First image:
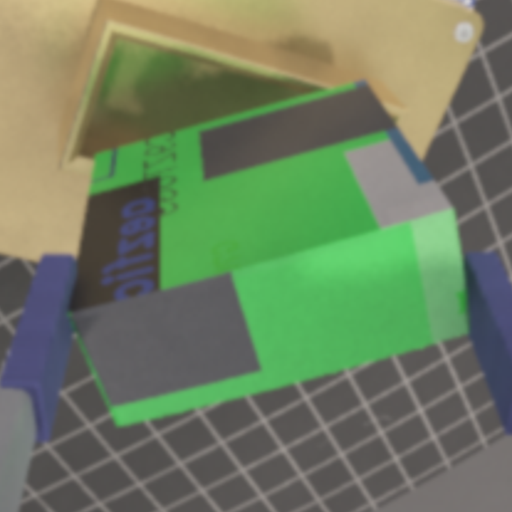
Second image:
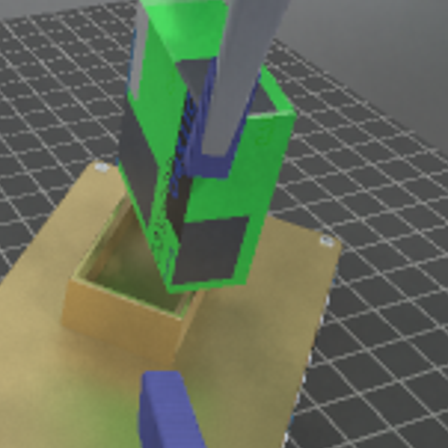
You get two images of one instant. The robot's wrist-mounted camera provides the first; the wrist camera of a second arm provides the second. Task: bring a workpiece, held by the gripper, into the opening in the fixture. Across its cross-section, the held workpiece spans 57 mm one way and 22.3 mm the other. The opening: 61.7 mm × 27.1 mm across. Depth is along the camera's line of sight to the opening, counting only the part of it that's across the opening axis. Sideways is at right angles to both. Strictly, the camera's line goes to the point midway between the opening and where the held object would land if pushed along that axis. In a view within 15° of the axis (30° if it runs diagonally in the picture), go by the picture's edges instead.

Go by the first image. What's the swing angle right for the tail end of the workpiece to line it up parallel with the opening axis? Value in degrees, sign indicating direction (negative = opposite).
5
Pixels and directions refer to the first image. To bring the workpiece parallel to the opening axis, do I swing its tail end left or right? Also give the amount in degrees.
right, 5°
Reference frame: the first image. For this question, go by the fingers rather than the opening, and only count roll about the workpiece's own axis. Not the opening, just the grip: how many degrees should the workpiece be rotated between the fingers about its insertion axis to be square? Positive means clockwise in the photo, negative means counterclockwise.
15°
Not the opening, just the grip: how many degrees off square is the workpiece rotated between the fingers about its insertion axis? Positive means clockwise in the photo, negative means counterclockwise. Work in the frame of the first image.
-15°
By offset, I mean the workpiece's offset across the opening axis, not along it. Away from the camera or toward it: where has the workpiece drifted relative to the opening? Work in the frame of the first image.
Away from it
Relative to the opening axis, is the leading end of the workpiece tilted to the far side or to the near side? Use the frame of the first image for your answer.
far side
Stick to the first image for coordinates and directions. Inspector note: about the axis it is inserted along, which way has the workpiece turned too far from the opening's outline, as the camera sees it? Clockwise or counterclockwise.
counterclockwise
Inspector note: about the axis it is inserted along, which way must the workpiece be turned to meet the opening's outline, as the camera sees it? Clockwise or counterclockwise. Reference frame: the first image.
clockwise
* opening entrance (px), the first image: (238, 140)
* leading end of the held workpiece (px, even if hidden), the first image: (243, 163)
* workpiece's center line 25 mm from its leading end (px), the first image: (255, 218)
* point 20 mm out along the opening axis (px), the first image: (257, 184)
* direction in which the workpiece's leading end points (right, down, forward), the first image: [-0.06, -0.39, 0.92]
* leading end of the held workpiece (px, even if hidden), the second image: (176, 221)
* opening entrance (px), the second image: (162, 232)
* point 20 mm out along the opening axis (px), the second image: (176, 178)
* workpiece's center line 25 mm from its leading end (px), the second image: (189, 156)
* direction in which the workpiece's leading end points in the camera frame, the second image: [-0.01, 0.69, 0.72]
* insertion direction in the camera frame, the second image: [-0.08, 0.76, 0.64]
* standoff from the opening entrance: 4.7 mm
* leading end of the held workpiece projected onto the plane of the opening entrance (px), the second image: (172, 233)
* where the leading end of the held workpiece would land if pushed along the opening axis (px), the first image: (239, 153)
